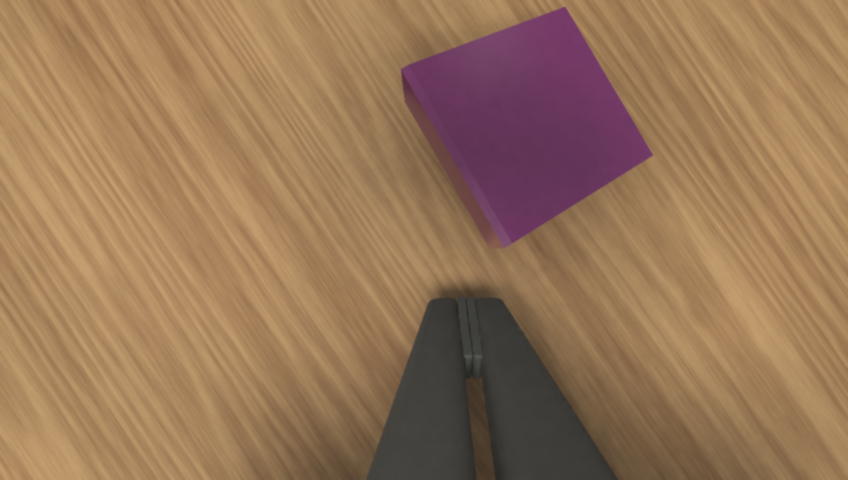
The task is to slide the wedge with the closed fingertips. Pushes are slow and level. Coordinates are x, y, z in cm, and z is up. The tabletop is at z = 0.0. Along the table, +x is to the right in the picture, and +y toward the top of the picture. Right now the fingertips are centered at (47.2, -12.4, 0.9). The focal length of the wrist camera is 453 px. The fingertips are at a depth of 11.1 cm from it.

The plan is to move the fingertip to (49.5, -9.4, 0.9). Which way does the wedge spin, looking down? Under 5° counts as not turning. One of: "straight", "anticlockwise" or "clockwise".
anticlockwise

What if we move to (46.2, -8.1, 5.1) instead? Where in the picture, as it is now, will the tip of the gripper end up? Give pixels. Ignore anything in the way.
(423, 60)

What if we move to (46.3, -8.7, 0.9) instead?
(430, 157)
